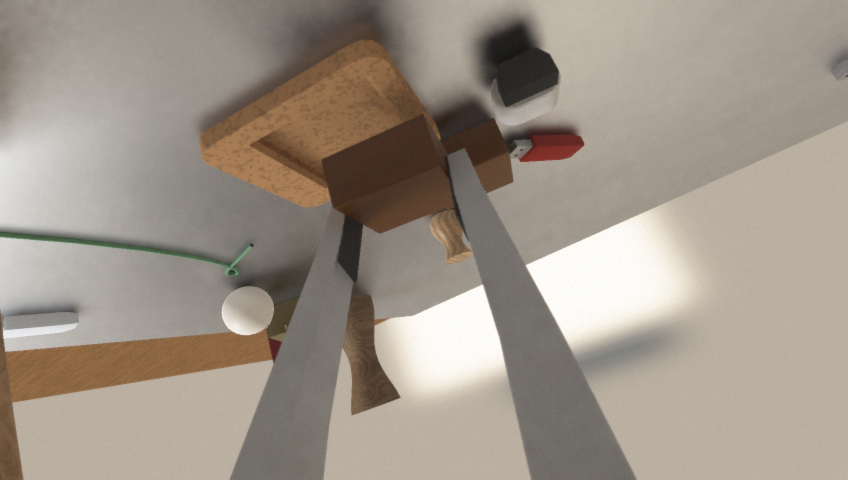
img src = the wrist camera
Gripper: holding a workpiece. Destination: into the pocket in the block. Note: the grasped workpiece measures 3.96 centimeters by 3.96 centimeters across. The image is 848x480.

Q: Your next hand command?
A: Swing the workpiece's rear end 3 degrees right, pivoting on its leading end. Twist it 2 degrees counterclockwise, as seen from its rear end. Move the workpiece 16 mm left. Then slide it straight in.

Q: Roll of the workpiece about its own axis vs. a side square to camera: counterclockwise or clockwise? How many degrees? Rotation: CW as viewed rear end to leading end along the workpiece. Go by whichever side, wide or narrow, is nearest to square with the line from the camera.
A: Counterclockwise, 14 degrees
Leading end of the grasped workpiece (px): (391, 158)
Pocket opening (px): (344, 142)
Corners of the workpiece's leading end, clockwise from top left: (322, 158), (422, 114), (449, 158), (368, 192)
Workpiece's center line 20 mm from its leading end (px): (405, 204)
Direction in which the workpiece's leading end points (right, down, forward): [-0.28, -0.92, 0.29]
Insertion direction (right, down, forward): [-0.32, -0.90, 0.30]
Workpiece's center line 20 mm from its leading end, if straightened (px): (407, 203)
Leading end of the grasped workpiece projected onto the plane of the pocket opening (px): (380, 127)
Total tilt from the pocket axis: 3 degrees
